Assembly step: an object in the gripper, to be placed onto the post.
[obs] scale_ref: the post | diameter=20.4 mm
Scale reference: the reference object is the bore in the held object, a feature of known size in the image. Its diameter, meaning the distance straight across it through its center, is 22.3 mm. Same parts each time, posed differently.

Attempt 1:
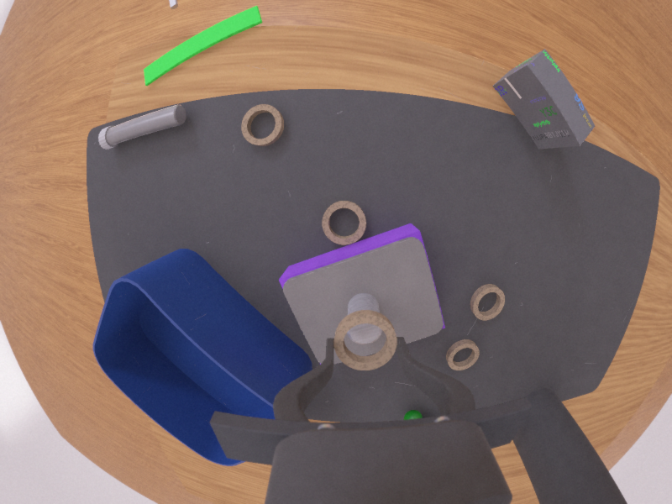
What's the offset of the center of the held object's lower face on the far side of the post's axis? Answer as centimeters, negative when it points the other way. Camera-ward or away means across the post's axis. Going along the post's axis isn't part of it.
-0.27
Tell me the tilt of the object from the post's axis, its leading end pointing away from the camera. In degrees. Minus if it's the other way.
9
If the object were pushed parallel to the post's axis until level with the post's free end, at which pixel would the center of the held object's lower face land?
(364, 327)
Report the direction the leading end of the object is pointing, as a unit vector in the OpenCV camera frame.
[0.08, -0.11, 0.99]
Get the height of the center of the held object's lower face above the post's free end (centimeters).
1.03 cm

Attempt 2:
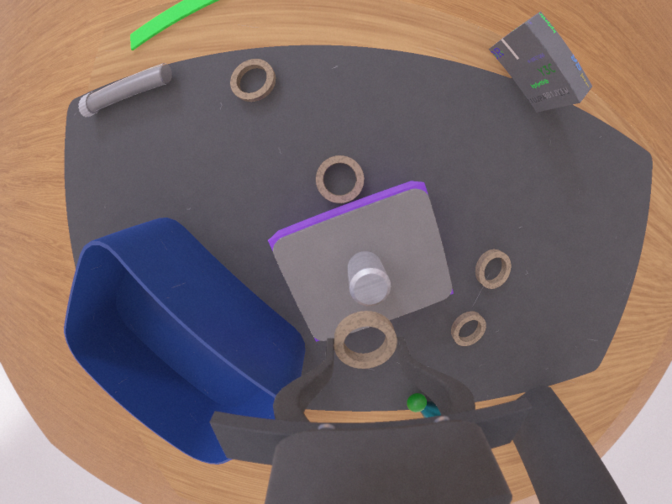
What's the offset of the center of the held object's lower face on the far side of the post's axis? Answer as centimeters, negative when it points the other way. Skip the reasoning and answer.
2.63
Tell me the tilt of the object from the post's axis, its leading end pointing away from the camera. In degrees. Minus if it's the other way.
0
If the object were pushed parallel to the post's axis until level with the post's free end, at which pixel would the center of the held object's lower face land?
(364, 336)
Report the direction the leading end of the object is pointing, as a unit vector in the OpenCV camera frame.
[0.01, -0.28, 0.96]
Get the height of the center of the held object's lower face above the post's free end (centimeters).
0.01 cm

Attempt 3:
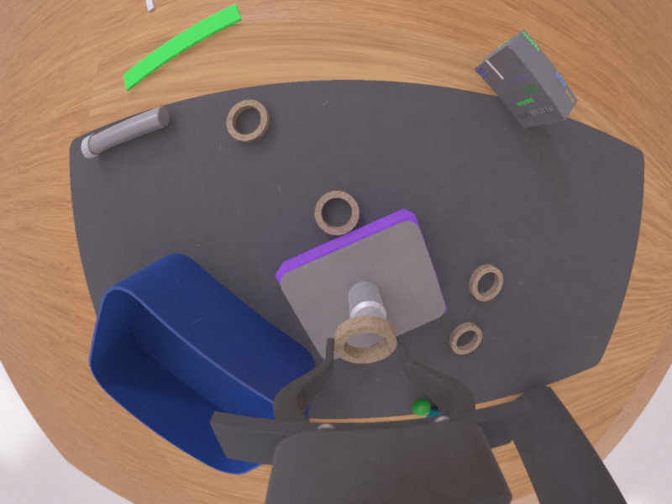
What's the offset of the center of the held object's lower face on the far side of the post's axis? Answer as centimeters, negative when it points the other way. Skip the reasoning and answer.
0.31
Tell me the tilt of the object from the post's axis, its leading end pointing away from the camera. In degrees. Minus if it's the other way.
-18
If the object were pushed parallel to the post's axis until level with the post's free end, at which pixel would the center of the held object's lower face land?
(363, 325)
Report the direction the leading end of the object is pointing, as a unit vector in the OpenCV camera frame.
[0.00, -0.56, 0.83]
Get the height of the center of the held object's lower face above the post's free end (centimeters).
1.04 cm

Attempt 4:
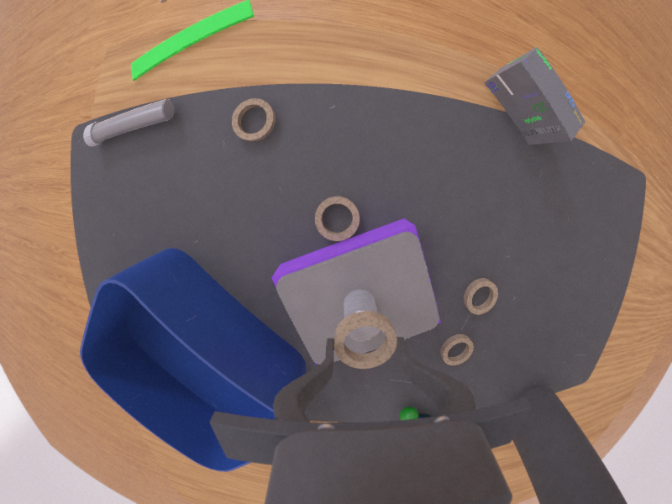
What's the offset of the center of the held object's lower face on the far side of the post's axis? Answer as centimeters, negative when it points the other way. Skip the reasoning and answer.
0.00
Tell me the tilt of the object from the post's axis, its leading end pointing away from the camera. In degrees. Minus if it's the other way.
0
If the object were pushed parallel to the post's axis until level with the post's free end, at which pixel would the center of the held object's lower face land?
(363, 328)
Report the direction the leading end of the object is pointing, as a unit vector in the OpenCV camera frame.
[0.01, -0.27, 0.96]
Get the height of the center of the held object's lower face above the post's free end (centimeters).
0.86 cm

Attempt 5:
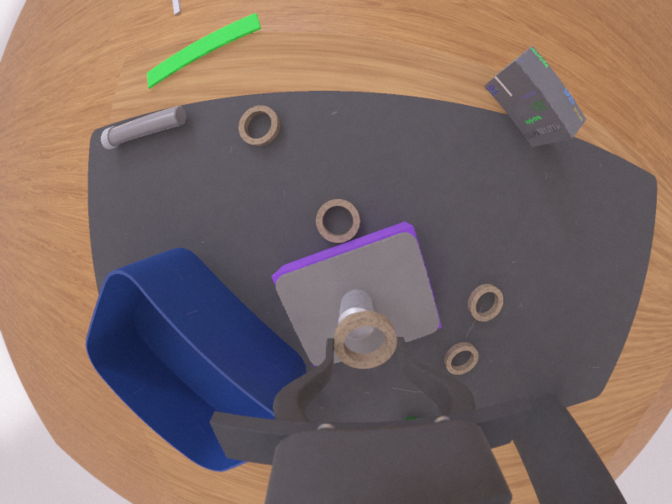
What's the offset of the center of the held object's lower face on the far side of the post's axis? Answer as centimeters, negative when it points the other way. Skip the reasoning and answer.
0.26
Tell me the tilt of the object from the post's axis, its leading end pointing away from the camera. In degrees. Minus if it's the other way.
-4
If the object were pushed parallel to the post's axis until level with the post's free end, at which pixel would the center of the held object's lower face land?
(364, 330)
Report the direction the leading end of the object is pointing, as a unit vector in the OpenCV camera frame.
[0.01, -0.27, 0.96]
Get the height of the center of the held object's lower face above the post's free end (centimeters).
0.76 cm
